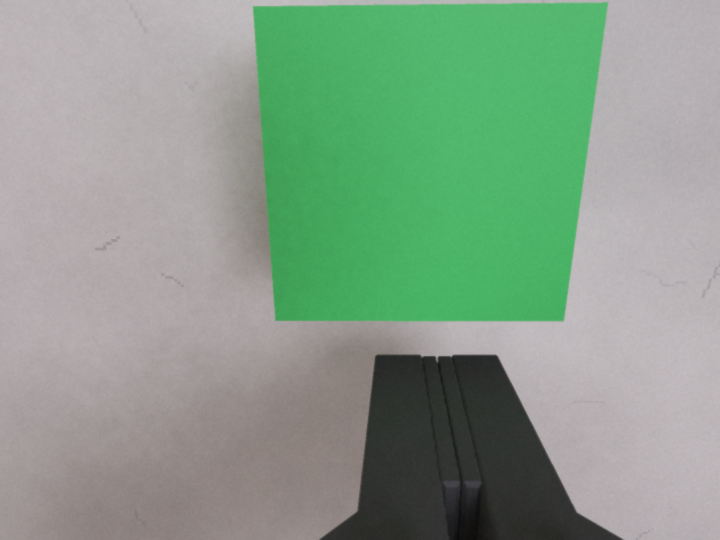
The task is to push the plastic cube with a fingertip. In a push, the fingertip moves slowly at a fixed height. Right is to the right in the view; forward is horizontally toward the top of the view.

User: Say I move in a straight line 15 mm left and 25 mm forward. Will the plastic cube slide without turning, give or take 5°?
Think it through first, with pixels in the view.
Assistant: The push goes from (434, 403) to (341, 261).
In the view, it goes mostly up.
The center of mass is at (413, 150). Projected to the push's height, it's at (420, 170).
The push's line passes left of the center of mass.
Pushing up, left of the center of mass, turns it clockwise.
Answer: No.

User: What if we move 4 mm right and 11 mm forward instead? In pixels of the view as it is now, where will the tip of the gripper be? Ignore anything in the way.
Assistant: (462, 345)

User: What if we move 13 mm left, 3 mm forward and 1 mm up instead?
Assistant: (358, 393)
